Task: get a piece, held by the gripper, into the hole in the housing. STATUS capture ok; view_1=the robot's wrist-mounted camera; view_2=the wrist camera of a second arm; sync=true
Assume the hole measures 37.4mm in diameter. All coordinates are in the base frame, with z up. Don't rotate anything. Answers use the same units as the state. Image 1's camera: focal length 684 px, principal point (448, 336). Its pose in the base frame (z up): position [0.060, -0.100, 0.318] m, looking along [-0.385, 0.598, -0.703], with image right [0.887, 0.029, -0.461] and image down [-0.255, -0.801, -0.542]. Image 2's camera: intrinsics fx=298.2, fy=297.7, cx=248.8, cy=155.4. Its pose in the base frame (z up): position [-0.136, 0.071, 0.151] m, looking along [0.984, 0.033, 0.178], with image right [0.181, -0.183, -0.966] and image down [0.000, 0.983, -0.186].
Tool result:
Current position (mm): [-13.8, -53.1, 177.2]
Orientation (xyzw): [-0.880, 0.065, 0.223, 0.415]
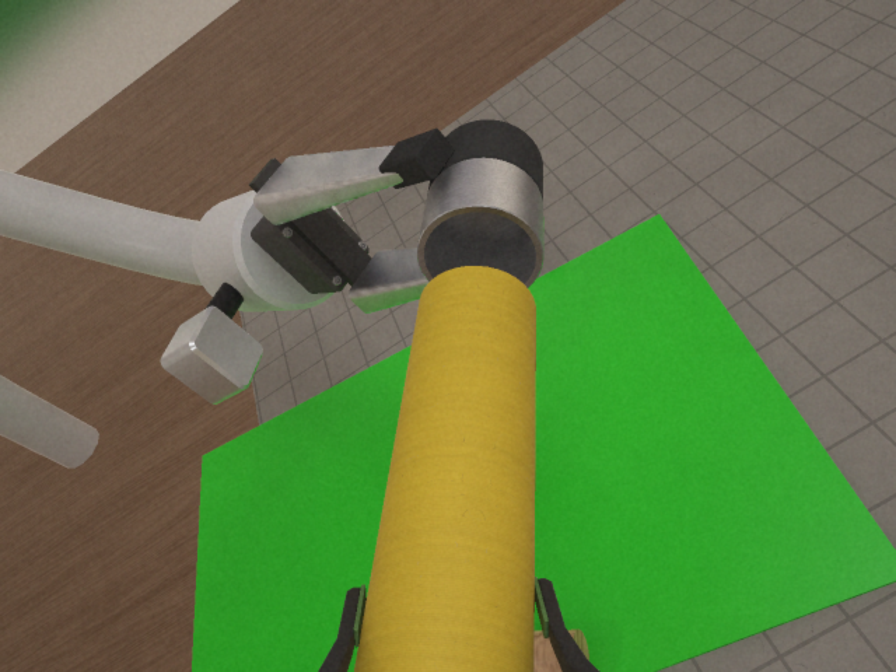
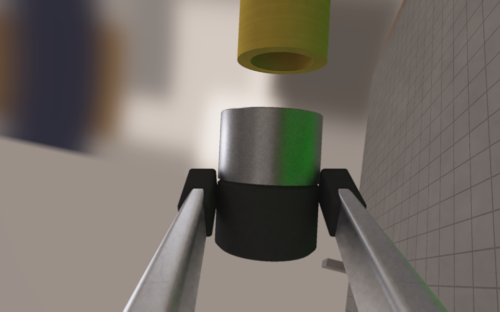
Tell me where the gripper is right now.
[-13.8, -53.1, 177.2]

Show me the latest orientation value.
[-0.880, 0.065, 0.223, 0.415]
